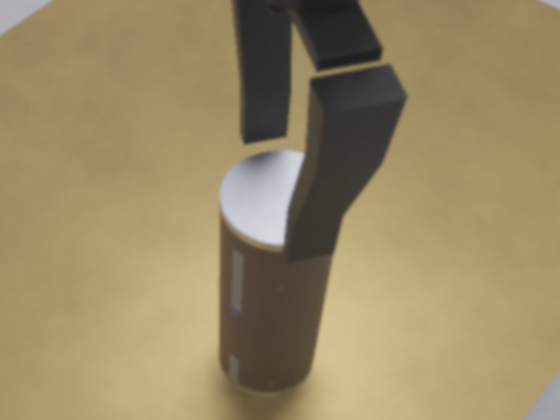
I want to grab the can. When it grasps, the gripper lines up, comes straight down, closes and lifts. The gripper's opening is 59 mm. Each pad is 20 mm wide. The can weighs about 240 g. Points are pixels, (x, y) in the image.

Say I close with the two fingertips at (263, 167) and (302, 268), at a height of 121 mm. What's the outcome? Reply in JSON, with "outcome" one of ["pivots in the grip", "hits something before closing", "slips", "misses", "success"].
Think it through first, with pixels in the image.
Way in: clear.
The fingers overlap it by 13 mm from their tips.
Width at the pads: 52 mm
Once gripped, the pads press on it head-on.
Weight: about 240 g
Center of mass: (272, 285), 1 mm horizontally from the middle of where it's gripped
The pads can hold that.
Answer: {"outcome": "success"}
